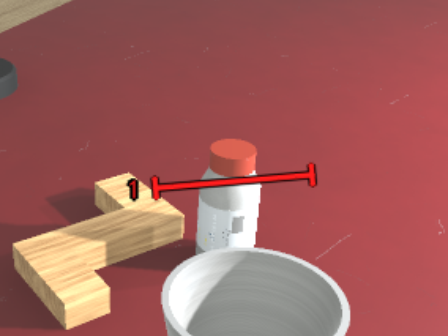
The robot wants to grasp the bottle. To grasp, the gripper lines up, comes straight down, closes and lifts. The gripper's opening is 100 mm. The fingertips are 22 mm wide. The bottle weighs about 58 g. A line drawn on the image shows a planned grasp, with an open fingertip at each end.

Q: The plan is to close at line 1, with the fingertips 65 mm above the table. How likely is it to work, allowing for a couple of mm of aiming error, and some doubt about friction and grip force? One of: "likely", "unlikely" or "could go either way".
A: likely
